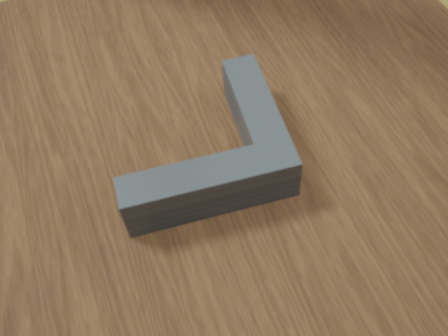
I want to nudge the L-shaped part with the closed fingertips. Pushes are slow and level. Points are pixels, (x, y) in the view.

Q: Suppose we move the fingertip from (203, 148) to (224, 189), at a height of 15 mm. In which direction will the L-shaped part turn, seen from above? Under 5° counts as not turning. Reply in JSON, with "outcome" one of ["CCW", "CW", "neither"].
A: {"outcome": "CCW"}
